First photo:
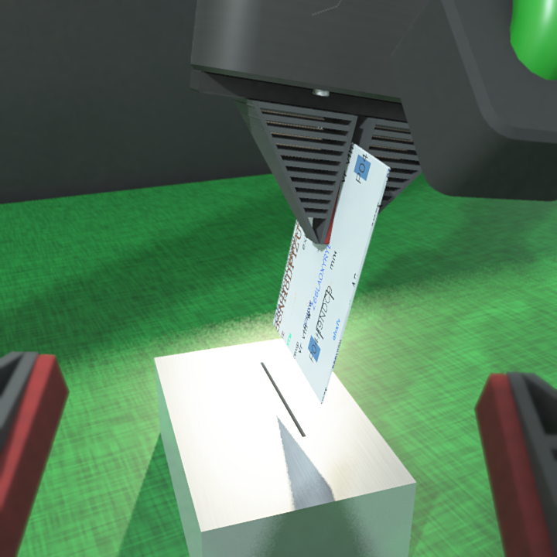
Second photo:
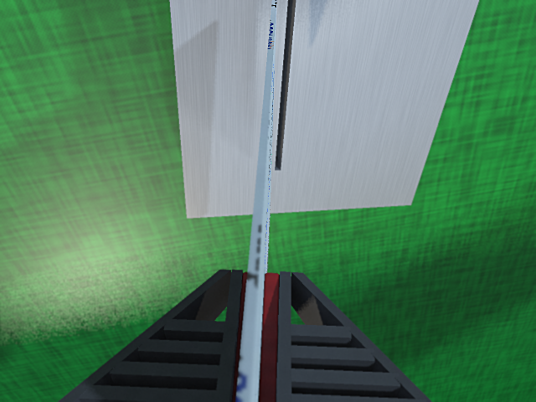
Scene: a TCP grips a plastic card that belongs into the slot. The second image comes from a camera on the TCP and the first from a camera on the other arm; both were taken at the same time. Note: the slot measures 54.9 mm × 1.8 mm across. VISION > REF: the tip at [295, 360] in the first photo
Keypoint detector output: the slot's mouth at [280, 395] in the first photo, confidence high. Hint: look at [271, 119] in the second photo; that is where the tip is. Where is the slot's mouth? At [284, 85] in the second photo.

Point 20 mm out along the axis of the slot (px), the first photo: [281, 351]
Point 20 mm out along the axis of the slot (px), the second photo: [299, 134]
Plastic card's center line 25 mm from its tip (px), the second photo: [267, 186]
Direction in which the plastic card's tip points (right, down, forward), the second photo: [0.03, -0.61, 0.79]
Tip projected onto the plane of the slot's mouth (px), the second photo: [262, 82]
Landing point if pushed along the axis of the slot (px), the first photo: [295, 394]
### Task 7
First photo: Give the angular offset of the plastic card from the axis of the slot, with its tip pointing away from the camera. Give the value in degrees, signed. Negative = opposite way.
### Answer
+2
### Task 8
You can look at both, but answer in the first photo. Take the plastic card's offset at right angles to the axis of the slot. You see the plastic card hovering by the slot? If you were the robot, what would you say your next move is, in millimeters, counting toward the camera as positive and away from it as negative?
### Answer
+0.9 mm
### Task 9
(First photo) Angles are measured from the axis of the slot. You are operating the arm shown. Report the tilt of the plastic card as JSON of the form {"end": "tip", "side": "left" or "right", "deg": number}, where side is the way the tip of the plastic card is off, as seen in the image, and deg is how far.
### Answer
{"end": "tip", "side": "left", "deg": 11}
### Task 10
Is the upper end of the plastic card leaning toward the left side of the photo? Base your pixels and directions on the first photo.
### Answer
No
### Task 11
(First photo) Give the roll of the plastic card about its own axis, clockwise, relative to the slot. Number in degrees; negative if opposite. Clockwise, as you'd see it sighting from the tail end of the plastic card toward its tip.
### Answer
-1
